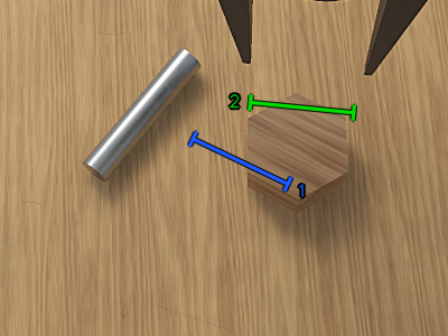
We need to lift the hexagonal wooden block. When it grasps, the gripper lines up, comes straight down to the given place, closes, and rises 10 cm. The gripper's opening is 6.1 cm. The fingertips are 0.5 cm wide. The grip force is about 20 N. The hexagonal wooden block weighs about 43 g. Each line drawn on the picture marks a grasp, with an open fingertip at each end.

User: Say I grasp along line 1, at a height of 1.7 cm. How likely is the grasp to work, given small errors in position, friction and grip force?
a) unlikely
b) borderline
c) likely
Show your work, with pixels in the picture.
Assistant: Open fingertips: (193, 138) and (287, 184)
Way in: a finger hits the hexagonal wooden block at (291, 185).
Answer: a
